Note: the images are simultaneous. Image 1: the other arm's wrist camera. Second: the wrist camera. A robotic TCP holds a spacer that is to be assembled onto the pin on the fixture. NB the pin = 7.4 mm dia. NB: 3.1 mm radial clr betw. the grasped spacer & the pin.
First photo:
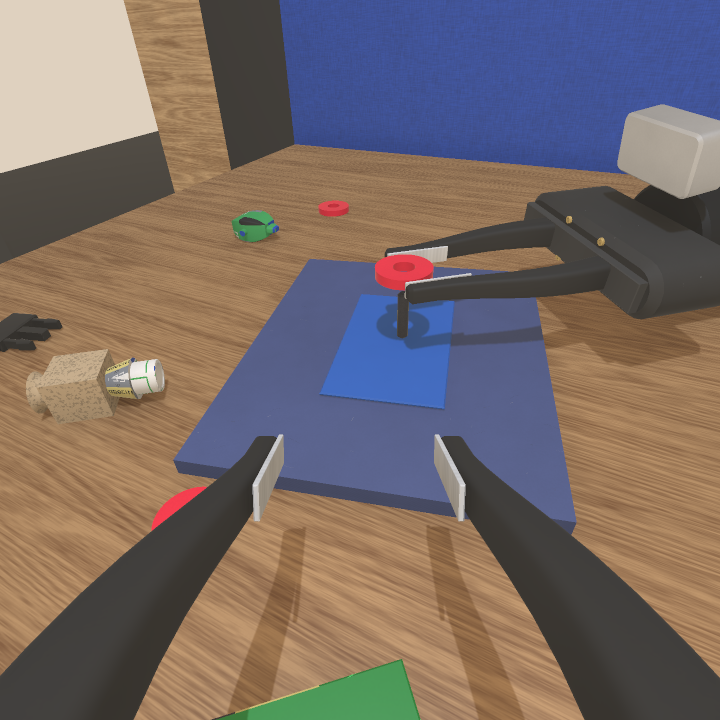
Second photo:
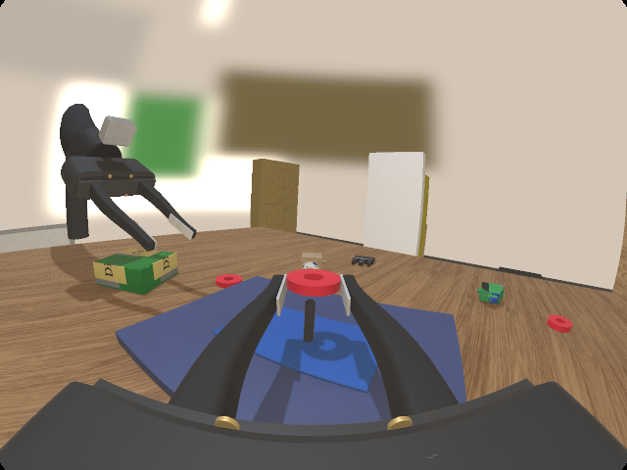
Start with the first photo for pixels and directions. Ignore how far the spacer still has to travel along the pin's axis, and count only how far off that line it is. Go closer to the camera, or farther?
Closer.
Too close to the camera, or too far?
Too far.
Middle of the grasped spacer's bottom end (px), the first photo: (403, 276)
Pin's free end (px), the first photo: (403, 292)
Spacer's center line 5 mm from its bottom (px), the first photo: (403, 269)
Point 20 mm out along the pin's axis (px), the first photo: (404, 263)
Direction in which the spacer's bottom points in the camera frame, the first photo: [0.04, 0.80, 0.60]
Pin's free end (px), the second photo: (310, 300)
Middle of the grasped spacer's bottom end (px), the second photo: (313, 286)
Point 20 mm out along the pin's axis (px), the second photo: (311, 272)
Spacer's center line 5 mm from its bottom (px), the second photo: (313, 279)
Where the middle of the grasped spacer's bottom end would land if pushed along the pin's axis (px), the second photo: (312, 300)
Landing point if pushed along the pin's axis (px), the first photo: (403, 291)
